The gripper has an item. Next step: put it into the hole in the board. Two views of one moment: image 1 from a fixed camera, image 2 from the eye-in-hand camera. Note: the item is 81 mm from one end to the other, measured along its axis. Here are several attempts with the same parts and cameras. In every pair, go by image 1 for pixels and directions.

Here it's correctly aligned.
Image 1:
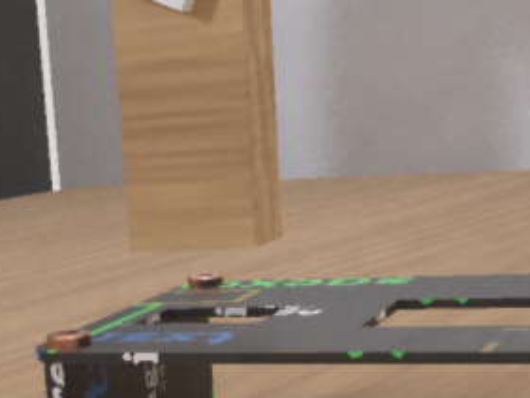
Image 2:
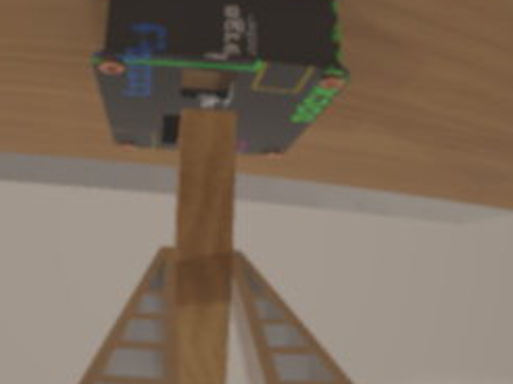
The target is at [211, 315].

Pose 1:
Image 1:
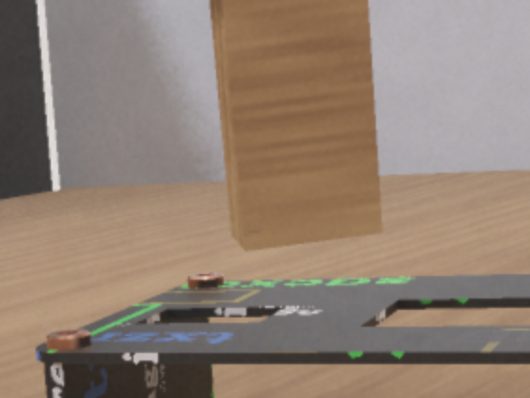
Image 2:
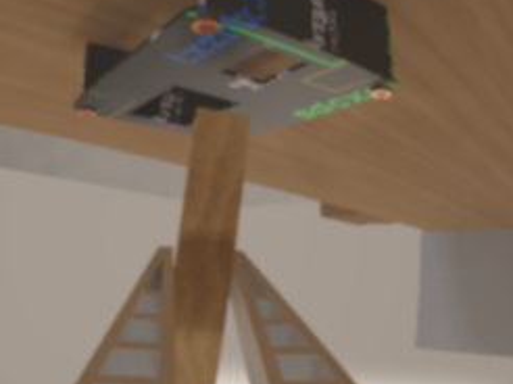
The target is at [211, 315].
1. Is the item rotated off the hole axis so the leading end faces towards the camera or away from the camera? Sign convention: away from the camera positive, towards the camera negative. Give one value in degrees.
5
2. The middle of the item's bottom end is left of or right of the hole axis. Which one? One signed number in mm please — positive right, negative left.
15
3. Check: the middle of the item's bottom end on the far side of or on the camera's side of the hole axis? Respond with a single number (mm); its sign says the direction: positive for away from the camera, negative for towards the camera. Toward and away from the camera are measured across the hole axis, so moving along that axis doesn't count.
-8
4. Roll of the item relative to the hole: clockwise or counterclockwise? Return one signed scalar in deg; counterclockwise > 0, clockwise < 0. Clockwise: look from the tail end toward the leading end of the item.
27
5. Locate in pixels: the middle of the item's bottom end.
[304, 234]
